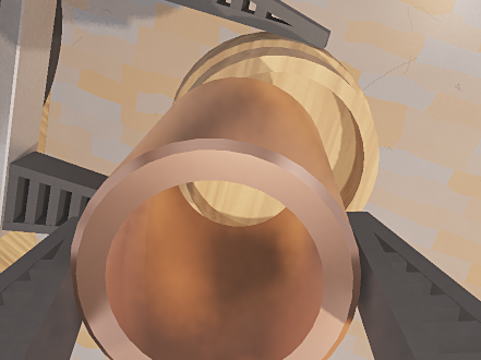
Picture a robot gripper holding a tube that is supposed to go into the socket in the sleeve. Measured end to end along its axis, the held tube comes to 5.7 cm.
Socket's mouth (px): (274, 164)
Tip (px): (238, 165)
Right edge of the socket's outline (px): (364, 151)
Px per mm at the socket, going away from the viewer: 4.4
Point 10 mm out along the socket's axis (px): (277, 180)
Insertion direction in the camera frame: [-0.05, -0.44, 0.90]
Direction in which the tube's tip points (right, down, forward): [0.01, -0.37, 0.93]
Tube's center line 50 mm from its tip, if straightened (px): (245, 291)
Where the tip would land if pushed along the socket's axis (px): (237, 148)
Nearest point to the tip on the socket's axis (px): (278, 183)
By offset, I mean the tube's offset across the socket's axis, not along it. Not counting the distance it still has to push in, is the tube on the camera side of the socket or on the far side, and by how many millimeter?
On the camera side, 4.8 mm.
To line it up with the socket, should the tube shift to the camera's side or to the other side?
the other side
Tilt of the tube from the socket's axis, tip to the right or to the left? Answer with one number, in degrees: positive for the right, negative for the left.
3
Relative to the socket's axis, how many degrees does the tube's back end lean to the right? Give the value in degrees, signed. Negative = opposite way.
-3
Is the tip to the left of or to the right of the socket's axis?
Left
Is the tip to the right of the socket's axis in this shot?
No
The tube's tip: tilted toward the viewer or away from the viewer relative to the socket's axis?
Away
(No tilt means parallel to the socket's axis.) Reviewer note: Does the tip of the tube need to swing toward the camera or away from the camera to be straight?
The tip needs to swing 5° toward the camera.
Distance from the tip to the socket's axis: 8.9 mm
